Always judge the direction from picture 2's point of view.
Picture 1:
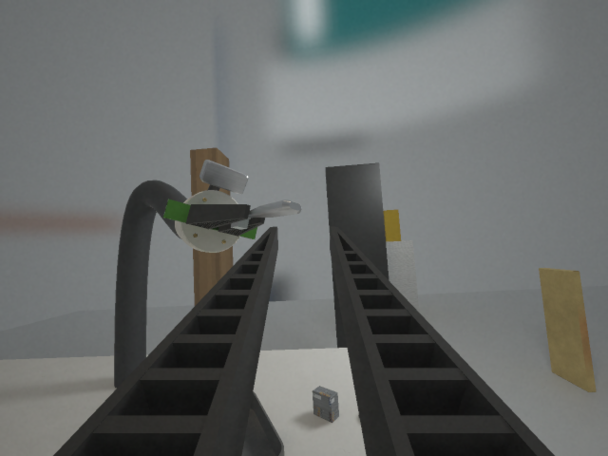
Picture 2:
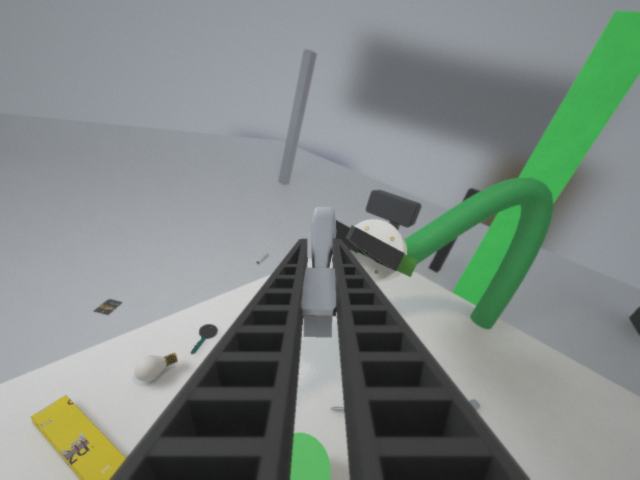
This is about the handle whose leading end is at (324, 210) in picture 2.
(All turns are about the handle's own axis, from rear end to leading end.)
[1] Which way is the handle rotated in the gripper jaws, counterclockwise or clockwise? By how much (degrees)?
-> Clockwise, 1 degree
